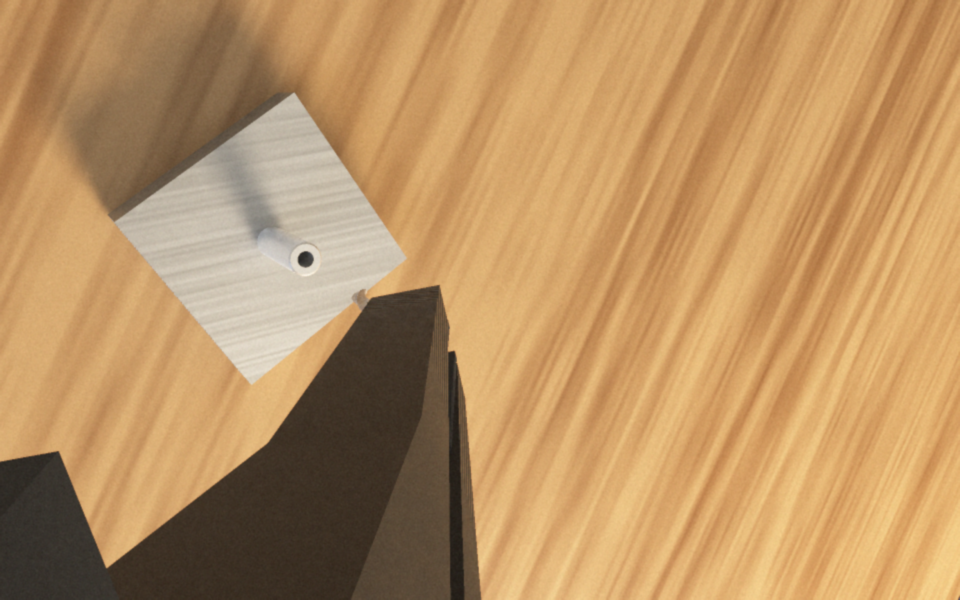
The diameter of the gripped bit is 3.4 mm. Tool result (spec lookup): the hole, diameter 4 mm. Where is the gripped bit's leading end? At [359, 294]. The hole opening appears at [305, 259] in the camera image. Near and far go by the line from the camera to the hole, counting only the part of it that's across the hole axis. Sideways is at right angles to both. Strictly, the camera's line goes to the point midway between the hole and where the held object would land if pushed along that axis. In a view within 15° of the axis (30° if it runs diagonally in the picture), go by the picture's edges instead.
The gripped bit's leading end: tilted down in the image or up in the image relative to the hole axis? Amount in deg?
5 deg up
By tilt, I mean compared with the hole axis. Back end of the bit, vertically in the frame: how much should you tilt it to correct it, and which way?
5°, up
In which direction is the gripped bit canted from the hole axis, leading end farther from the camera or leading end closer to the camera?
farther
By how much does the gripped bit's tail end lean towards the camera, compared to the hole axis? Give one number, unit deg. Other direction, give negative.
9
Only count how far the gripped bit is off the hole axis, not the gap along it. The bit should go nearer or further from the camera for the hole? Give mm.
Further, 1.2 mm.
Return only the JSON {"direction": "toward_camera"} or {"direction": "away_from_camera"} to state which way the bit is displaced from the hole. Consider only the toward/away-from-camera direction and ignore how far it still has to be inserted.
{"direction": "toward_camera"}
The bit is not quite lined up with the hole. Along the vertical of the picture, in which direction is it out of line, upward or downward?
Downward
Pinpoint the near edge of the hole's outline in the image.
[298, 255]
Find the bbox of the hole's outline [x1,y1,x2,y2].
[297, 250, 313, 267]
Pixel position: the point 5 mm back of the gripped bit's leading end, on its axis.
[363, 300]
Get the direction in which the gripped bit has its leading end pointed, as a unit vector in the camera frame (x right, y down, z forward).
[-0.30, -0.21, 0.93]
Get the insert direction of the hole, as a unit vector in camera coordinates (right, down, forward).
[-0.47, -0.20, 0.86]
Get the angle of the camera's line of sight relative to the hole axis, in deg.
19
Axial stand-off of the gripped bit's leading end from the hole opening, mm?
39.9 mm
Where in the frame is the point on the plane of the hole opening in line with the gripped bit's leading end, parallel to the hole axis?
[298, 261]
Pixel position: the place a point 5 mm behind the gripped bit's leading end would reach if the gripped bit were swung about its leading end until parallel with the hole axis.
[368, 299]
